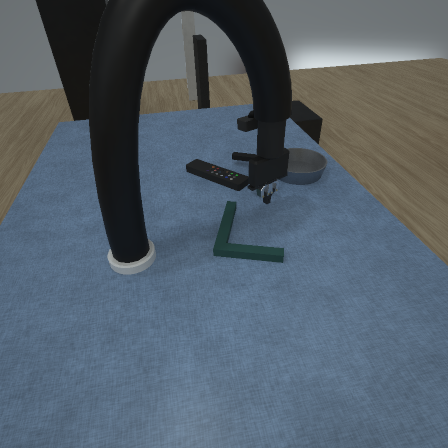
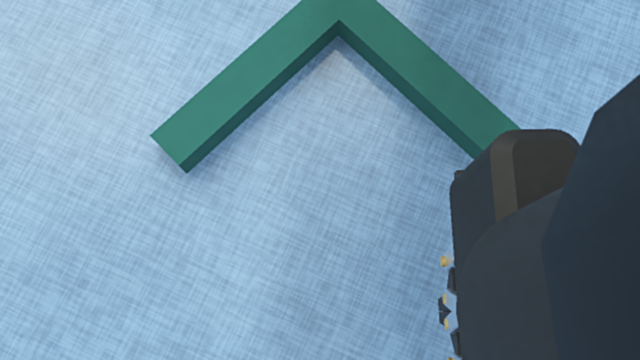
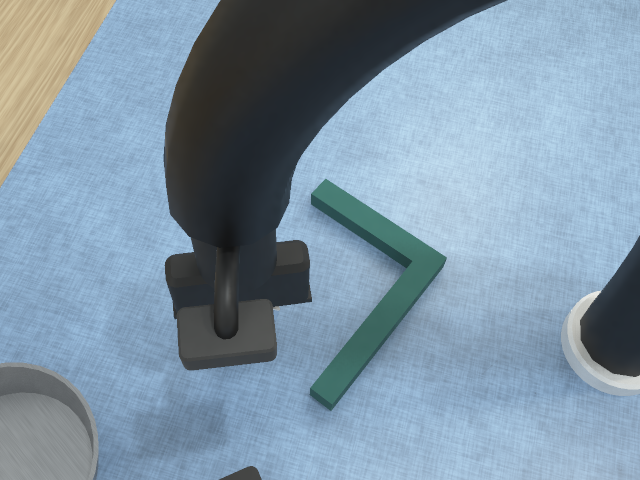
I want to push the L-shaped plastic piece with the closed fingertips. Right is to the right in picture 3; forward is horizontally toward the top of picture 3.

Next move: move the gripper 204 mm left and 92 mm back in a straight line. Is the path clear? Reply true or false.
false
